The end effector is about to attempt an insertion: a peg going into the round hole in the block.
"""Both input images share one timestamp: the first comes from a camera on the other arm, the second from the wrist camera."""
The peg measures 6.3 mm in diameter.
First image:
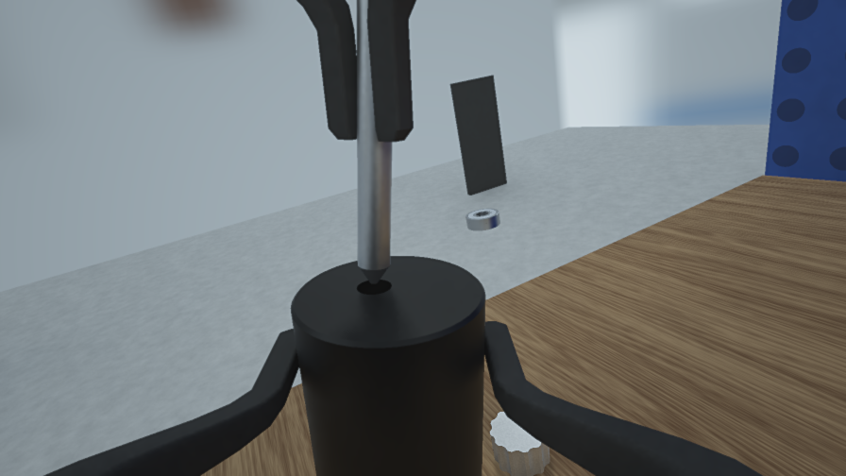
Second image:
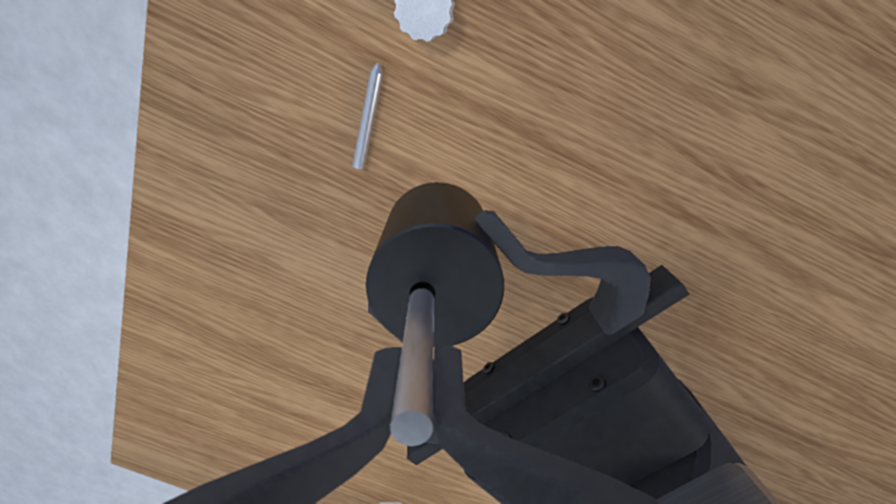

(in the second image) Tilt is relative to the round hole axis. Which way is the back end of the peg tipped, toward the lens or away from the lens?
Toward the lens
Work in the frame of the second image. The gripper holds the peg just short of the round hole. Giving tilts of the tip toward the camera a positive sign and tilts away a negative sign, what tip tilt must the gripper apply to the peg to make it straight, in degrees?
+5.4°
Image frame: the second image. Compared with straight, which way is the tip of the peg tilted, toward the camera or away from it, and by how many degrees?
Away from the camera, 5.4°
